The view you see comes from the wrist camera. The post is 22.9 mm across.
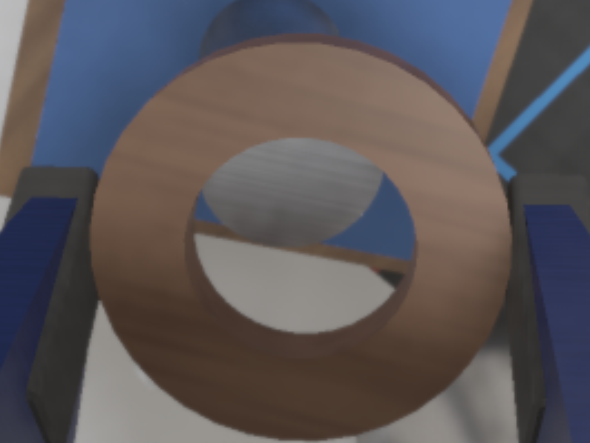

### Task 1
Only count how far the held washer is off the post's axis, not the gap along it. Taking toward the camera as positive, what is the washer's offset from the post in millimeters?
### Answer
-4 mm
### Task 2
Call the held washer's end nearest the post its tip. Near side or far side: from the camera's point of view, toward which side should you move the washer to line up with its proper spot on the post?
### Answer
Near side
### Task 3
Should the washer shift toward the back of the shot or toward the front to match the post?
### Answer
Toward the front
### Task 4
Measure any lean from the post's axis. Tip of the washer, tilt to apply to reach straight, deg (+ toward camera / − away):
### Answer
8°
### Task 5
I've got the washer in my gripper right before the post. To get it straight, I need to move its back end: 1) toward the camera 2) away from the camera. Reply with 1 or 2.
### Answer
2
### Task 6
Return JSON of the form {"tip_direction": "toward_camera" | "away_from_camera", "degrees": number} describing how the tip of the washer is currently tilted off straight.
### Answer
{"tip_direction": "away_from_camera", "degrees": 8}
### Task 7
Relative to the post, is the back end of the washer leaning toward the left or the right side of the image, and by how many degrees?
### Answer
Toward the left side, 8 degrees
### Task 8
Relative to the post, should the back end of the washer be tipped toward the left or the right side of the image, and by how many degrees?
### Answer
Toward the right side, 8 degrees
